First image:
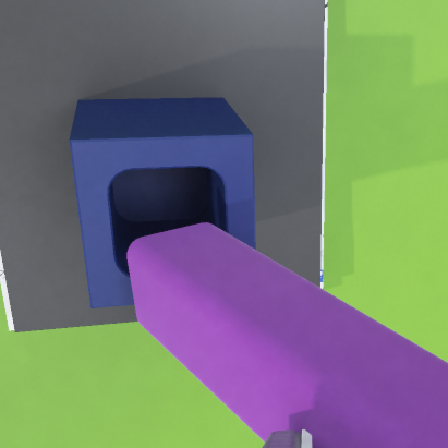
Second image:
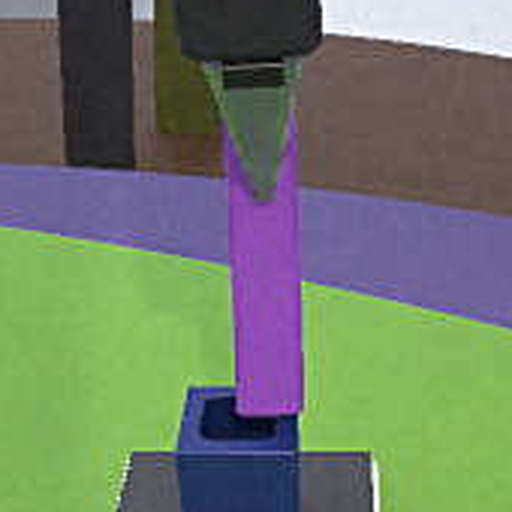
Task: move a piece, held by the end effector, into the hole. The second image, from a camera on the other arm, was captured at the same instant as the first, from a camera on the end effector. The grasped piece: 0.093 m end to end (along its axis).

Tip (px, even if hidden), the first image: (176, 273)
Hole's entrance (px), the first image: (170, 223)
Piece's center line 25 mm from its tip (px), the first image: (234, 317)
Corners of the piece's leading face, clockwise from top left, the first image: (128, 243), (210, 224), (218, 301), (141, 323)
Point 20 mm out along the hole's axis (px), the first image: (178, 258)
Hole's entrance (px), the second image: (238, 417)
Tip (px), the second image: (270, 408)
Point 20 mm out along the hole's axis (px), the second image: (234, 360)
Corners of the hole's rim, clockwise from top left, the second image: (205, 396), (277, 395), (275, 440), (197, 440)
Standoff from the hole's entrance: 3.2 mm
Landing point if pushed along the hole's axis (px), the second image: (271, 416)
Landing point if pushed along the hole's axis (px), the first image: (174, 268)
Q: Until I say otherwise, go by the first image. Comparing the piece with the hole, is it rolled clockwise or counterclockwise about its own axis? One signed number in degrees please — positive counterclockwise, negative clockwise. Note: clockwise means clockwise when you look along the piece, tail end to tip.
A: 3
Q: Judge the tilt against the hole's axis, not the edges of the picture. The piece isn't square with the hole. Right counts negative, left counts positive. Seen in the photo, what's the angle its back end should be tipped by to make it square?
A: 20°
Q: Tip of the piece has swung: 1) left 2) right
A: 1
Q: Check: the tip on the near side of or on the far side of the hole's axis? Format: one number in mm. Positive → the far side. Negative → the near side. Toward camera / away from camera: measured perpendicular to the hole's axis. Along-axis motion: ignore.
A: 9.6
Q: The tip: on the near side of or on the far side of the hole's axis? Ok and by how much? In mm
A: Far side, 9.6 mm
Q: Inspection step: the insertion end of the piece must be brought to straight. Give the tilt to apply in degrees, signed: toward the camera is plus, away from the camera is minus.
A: -2°
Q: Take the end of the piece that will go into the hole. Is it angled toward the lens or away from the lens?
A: Toward the lens
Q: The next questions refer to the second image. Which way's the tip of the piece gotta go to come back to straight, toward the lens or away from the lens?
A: Away
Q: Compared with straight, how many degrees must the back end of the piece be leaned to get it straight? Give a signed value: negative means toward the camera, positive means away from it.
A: -20°
